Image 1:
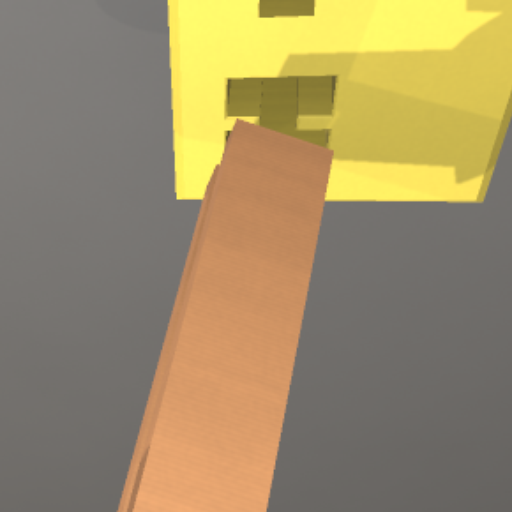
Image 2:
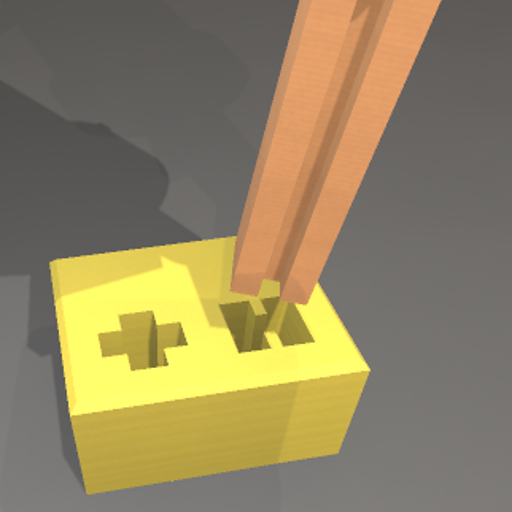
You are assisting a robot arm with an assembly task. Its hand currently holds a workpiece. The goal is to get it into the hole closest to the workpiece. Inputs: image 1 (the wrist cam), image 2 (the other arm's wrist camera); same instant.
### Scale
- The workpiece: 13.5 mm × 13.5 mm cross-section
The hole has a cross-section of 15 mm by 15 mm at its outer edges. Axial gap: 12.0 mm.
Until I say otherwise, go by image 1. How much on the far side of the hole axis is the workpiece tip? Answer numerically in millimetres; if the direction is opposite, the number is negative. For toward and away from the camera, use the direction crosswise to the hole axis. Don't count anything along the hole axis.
-1.3
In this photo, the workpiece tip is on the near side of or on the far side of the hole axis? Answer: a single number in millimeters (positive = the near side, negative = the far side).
1.3
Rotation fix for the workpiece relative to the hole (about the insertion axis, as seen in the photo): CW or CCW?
CCW
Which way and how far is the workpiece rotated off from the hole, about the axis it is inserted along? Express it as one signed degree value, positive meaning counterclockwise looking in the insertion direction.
-19°
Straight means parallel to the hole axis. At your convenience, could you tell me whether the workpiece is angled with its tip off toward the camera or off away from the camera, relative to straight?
Toward
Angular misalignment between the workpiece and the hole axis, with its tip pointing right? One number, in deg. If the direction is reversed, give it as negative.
7
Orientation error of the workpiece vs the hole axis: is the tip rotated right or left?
right
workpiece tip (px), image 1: (267, 169)
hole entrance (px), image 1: (277, 124)
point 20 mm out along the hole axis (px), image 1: (272, 216)
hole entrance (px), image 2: (265, 321)
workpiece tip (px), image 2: (269, 272)
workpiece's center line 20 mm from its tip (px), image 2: (307, 164)
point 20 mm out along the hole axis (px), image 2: (281, 226)
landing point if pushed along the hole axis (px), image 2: (261, 326)
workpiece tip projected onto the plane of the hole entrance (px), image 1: (270, 117)
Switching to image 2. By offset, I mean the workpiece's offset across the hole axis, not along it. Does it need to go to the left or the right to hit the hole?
right
